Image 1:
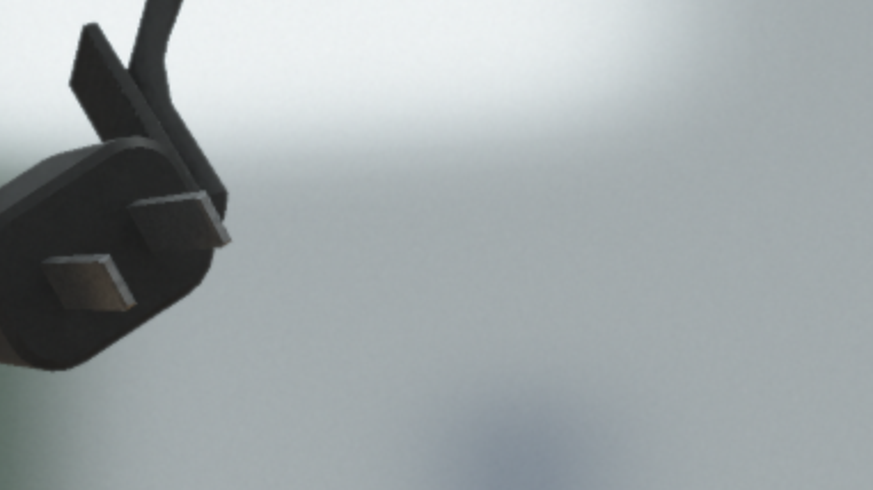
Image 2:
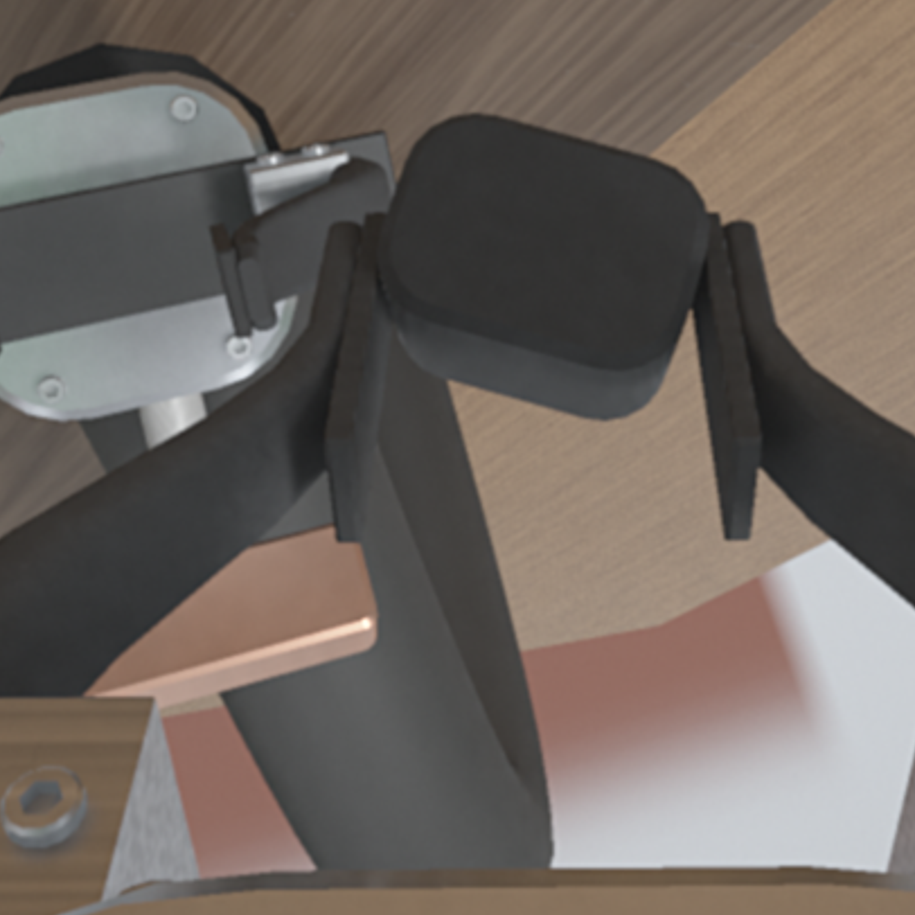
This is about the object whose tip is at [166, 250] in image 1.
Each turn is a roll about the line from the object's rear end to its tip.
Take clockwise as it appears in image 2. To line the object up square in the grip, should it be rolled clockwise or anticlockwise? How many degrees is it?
anticlockwise, 16.3 degrees
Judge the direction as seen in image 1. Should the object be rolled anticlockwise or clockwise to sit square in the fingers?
clockwise
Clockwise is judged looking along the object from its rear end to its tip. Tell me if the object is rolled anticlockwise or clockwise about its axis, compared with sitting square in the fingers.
clockwise
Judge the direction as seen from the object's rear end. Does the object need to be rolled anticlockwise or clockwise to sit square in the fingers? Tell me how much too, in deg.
anticlockwise, 16.3 degrees
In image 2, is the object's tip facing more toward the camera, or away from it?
away
